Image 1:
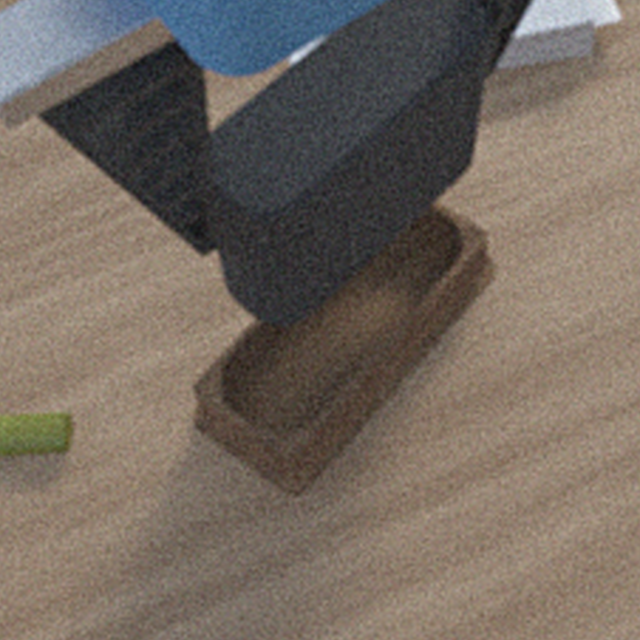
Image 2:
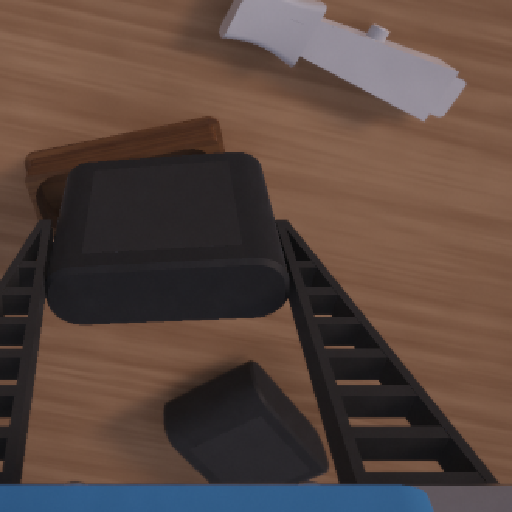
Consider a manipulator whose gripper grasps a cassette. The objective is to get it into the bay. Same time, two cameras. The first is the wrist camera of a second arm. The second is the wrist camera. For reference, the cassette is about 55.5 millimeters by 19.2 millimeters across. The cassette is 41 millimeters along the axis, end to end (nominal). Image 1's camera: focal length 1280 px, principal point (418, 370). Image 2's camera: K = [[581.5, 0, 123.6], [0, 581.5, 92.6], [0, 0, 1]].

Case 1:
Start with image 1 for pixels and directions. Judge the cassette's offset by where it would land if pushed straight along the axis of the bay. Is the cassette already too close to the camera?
No
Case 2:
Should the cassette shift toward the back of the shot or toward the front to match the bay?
Toward the front
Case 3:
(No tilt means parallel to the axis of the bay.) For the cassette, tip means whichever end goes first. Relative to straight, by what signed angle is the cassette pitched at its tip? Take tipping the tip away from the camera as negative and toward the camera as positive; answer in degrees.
-7°
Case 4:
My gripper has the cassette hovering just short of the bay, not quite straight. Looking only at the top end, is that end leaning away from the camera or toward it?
Toward the camera.
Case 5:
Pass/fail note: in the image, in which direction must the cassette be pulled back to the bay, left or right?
Left
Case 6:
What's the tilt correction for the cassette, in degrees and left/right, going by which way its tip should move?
2° right
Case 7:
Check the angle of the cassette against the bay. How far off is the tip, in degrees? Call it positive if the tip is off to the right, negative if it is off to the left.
-2°
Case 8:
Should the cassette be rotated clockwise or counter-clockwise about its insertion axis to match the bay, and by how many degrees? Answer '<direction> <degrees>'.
counter-clockwise 6
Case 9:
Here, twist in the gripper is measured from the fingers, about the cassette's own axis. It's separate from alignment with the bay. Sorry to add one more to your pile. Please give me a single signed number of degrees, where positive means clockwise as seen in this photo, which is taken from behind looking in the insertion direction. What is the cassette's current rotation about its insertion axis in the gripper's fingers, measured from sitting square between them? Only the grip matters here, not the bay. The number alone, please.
-7
